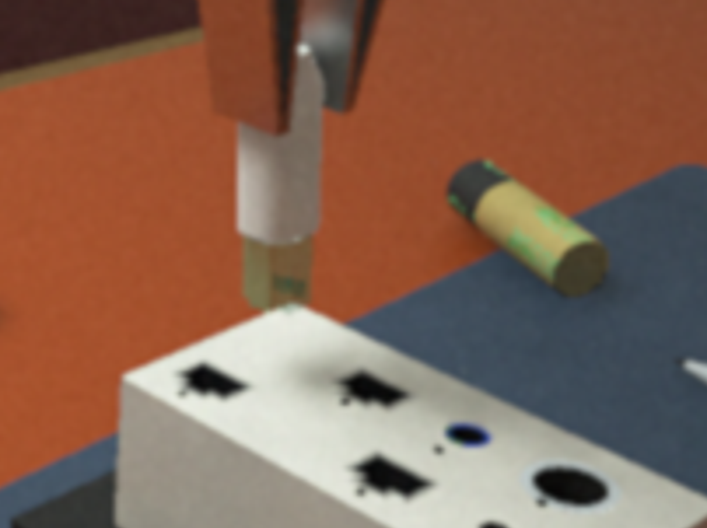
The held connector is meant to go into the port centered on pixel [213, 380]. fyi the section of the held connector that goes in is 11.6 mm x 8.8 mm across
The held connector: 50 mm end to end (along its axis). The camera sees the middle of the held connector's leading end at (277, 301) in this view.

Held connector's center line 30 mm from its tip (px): (279, 155)
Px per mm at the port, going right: 5.1
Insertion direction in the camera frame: [0.00, 0.88, 0.48]
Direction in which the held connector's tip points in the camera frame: [0.06, 0.91, 0.42]
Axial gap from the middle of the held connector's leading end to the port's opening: 16 mm
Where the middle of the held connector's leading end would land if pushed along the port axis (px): (270, 372)

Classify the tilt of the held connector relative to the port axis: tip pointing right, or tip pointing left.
Right

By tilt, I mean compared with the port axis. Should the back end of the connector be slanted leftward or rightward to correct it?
It should be slanted rightward.

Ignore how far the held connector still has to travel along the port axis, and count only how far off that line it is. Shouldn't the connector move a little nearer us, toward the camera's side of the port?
Yes

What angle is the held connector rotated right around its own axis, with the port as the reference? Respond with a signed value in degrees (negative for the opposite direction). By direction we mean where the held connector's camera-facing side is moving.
0.0
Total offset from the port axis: 12 mm
